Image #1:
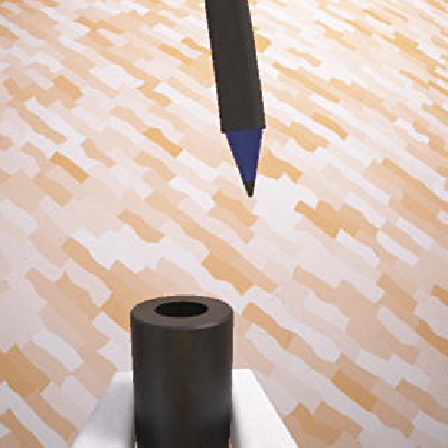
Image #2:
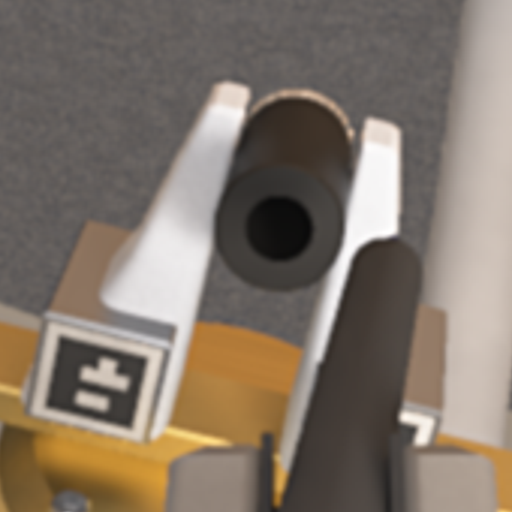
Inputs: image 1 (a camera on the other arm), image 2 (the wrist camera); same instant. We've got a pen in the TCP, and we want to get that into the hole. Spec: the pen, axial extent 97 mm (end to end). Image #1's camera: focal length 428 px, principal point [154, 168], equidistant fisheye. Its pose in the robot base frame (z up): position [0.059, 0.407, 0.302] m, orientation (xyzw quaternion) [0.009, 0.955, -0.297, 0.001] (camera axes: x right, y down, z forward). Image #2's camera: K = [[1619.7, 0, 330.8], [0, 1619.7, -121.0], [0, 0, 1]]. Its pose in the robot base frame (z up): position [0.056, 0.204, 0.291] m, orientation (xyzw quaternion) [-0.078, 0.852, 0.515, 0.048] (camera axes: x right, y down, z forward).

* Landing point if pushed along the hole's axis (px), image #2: [392, 191]
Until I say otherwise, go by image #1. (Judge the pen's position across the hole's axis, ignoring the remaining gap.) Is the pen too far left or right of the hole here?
right
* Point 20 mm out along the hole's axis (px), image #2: [266, 290]
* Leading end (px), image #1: [250, 197]
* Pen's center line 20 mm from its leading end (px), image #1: [236, 76]
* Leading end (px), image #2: [393, 236]
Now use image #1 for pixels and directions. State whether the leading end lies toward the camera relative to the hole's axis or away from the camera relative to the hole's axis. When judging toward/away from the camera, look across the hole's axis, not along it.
Away
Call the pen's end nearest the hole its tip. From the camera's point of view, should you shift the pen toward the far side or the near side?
The near side
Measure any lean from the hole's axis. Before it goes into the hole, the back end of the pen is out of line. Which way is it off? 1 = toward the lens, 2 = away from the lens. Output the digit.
1
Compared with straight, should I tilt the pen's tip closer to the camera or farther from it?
Closer to the camera.
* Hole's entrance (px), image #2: [279, 228]
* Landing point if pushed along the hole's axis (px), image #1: [250, 291]
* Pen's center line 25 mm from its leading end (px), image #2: [373, 327]
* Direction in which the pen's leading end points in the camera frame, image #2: [0.11, -0.11, 0.99]
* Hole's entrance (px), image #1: [181, 309]
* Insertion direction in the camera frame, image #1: [0.03, 1.00, -0.01]
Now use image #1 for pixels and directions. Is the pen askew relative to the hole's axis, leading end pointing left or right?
Right
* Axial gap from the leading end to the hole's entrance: 16.1 mm
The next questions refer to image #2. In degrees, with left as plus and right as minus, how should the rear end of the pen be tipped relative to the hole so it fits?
-4°
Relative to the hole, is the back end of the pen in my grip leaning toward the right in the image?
No
